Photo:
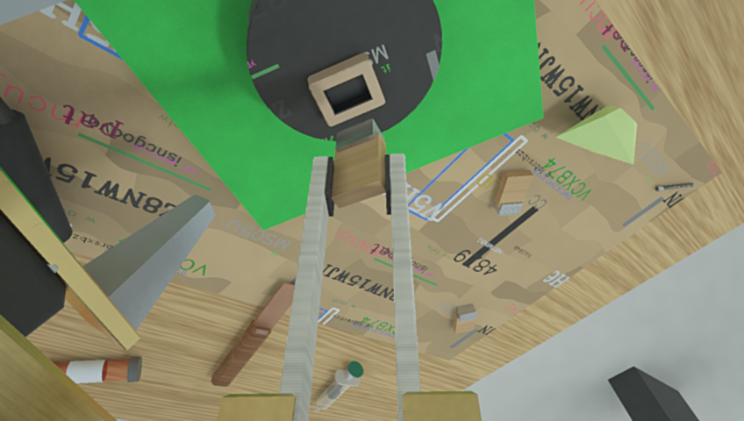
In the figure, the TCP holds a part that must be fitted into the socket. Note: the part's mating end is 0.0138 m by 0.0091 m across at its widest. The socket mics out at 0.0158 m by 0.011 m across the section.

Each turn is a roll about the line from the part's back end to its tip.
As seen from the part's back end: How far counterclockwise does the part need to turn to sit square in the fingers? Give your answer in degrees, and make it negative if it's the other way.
-23
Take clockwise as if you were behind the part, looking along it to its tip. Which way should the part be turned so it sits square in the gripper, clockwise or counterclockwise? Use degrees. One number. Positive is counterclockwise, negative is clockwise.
-23
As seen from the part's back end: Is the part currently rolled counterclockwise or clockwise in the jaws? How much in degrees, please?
23° counterclockwise
